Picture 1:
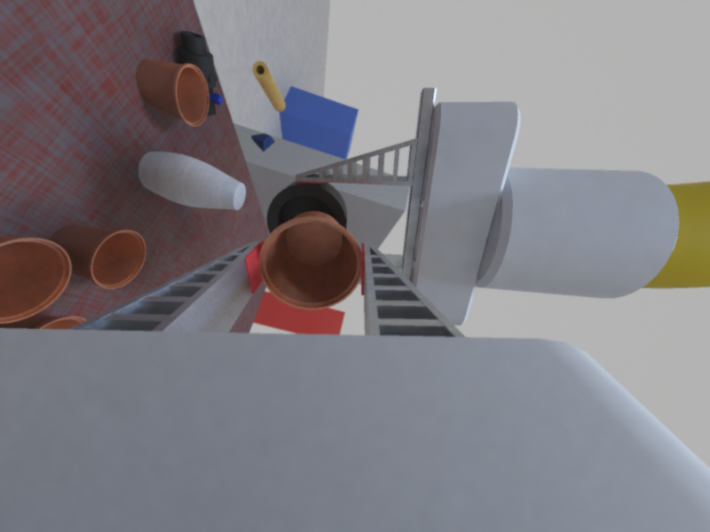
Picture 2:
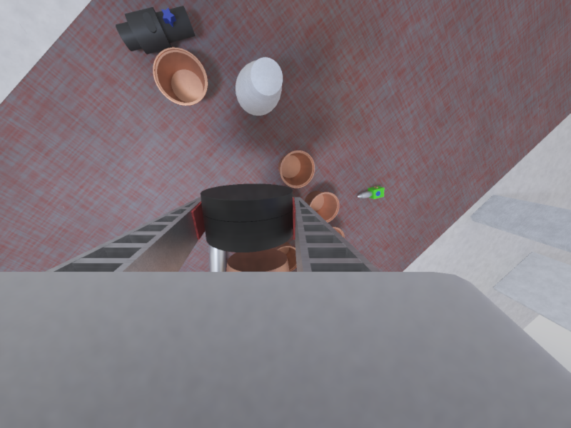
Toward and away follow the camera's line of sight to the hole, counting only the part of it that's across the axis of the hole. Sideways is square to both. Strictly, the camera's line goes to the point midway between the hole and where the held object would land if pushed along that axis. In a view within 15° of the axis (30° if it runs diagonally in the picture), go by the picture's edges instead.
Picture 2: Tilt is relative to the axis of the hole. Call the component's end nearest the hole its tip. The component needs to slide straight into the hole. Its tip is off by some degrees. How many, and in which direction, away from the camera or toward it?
5.5 degrees, away from the camera.

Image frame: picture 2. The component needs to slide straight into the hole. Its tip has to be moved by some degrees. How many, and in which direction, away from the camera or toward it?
5.5 degrees, toward the camera.

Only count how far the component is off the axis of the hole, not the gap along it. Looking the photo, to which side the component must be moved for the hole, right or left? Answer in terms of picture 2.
Left

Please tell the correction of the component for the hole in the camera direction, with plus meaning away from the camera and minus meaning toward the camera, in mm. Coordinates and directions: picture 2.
+6.5 mm

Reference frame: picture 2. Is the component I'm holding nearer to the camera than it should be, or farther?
It's nearer than it should be.

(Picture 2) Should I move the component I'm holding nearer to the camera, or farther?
I should move it farther.
